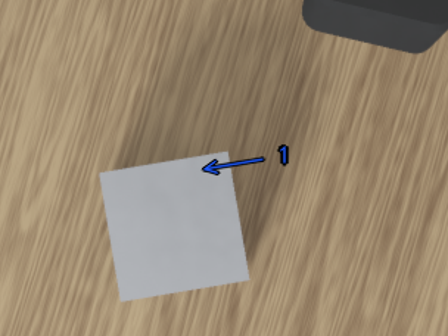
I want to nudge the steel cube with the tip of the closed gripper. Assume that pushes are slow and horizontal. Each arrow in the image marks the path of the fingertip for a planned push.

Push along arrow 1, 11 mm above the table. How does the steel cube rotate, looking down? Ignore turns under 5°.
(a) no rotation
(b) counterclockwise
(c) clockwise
b

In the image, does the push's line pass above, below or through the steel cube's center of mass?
Above it

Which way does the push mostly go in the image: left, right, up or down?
left

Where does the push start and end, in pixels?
From (262, 159) to (204, 169)
